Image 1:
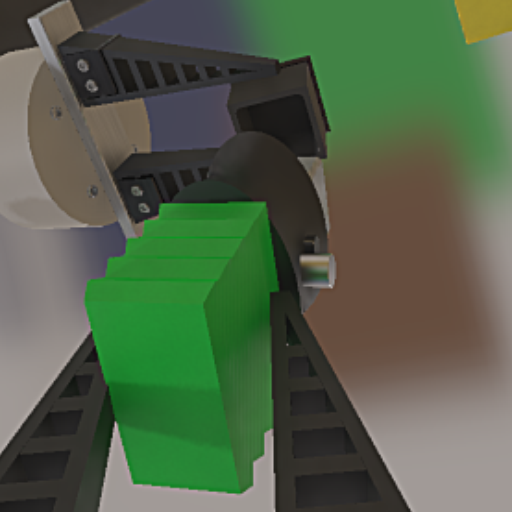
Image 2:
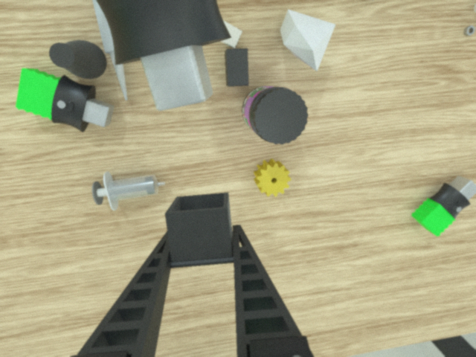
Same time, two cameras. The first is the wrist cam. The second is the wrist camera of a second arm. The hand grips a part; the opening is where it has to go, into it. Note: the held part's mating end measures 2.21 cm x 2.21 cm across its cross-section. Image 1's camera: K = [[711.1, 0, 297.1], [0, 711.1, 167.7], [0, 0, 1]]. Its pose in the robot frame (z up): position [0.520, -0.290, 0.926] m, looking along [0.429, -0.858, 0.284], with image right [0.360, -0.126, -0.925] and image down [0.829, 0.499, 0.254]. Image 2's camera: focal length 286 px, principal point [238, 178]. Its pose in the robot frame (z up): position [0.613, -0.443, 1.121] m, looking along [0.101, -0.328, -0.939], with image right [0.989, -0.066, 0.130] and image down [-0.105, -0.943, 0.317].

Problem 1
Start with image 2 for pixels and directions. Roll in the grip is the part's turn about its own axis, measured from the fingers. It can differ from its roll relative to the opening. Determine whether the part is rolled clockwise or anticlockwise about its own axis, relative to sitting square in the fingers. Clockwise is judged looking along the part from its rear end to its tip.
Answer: Anticlockwise
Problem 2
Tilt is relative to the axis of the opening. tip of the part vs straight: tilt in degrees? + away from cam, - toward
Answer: +10°
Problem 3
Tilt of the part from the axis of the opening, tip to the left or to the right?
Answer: Right
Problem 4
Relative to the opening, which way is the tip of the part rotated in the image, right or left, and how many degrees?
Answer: Right, 9 degrees
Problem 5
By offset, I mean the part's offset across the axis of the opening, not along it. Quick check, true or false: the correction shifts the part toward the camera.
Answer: True
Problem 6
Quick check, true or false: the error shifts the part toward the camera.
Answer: False
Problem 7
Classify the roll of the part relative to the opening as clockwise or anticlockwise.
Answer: Clockwise
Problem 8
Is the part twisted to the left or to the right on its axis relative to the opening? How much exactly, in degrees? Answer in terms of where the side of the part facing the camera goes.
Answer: Left, 7°
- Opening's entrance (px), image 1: [277, 132]
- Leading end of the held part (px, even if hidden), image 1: [287, 194]
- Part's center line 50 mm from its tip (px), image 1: [228, 294]
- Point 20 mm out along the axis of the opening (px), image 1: [275, 159]
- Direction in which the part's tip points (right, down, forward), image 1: [0.23, -0.38, 0.90]
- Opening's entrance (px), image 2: [199, 201]
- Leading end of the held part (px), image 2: [186, 102]
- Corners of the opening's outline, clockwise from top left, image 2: [179, 197], [224, 193], [223, 207], [170, 211]
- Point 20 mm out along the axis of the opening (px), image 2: [194, 159]
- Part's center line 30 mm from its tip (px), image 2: [166, 29]
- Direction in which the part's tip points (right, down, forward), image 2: [0.21, 0.90, 0.39]
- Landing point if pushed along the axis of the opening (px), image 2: [198, 199]
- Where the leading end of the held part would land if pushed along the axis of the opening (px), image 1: [290, 125]
